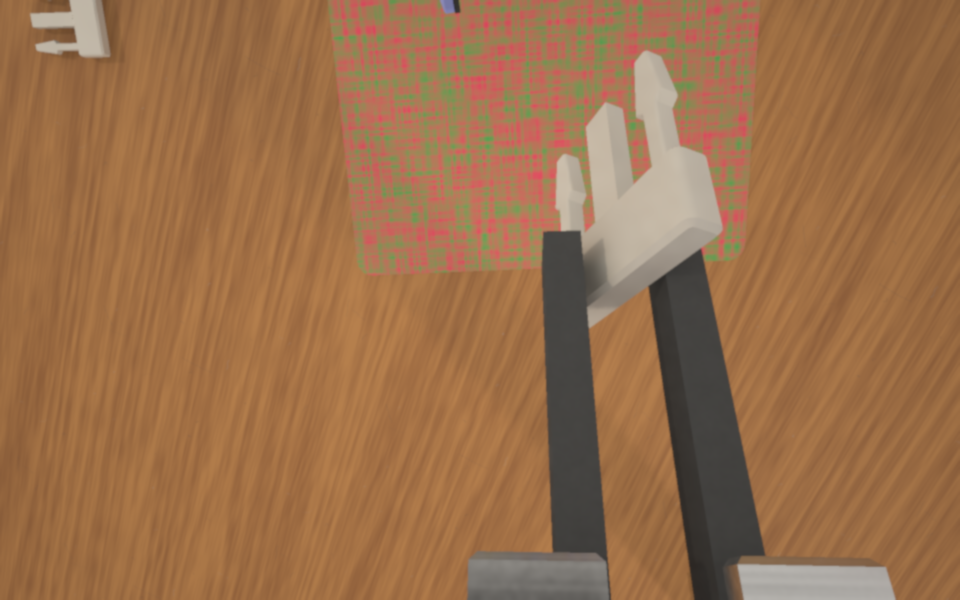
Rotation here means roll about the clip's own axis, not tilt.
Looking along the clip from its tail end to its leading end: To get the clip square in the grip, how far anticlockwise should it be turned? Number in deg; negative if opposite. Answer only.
27
